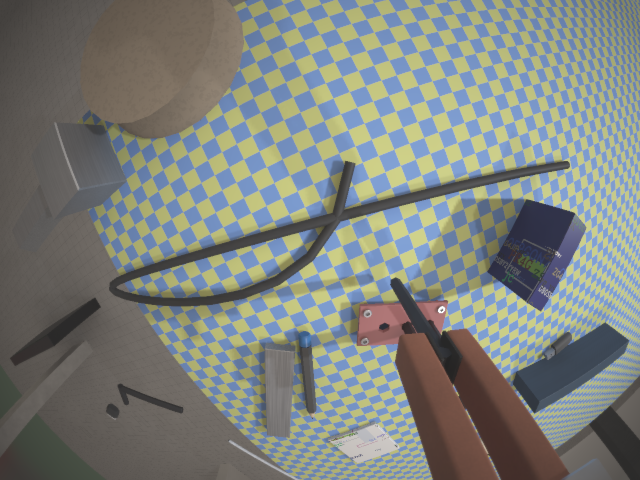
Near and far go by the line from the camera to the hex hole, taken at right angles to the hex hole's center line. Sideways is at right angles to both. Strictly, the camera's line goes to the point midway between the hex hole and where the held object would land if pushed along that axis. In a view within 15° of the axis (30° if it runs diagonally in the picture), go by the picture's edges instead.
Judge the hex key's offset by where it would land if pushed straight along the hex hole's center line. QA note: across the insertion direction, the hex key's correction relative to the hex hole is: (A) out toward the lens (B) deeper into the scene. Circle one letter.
B
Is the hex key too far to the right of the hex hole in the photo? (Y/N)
Y
